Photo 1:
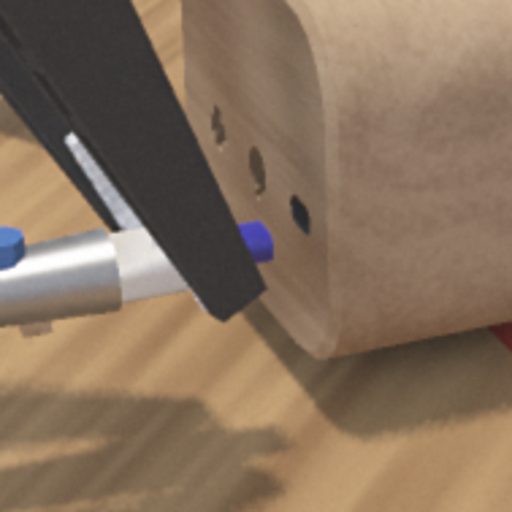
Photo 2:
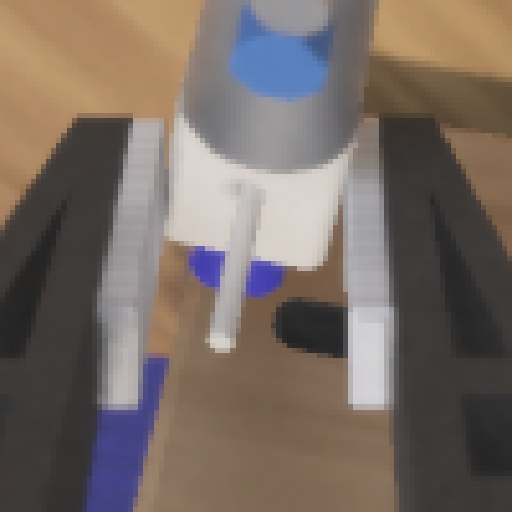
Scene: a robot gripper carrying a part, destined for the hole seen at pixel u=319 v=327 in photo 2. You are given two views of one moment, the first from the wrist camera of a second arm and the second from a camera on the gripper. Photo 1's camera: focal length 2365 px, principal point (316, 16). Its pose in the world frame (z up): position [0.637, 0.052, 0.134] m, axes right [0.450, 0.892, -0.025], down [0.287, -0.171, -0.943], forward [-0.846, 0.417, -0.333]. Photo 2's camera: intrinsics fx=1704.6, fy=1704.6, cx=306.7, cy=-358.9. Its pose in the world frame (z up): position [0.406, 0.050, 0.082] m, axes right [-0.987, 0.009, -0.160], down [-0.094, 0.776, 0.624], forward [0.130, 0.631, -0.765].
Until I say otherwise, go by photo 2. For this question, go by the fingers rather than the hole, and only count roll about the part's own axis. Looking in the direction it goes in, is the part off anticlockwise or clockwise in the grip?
clockwise
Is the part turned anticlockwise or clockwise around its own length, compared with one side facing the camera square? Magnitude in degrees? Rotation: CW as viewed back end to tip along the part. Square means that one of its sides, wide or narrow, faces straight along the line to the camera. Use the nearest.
0°
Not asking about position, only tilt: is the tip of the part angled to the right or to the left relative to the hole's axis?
left
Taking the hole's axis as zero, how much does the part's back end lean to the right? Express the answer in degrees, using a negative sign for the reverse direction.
3
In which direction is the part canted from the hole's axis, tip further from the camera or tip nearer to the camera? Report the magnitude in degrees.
nearer, 1°
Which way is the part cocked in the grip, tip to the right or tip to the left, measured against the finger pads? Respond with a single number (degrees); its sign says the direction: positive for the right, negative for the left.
-8
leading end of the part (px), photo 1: (266, 240)
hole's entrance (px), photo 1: (300, 214)
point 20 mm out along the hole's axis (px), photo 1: (131, 245)
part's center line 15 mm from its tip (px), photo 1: (134, 265)
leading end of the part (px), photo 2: (236, 268)
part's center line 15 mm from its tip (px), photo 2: (264, 133)
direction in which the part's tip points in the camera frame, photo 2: [-0.14, 0.77, 0.63]
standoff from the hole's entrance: 6.3 mm
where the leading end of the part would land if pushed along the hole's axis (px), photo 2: (230, 317)
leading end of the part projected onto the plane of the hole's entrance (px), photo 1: (319, 230)
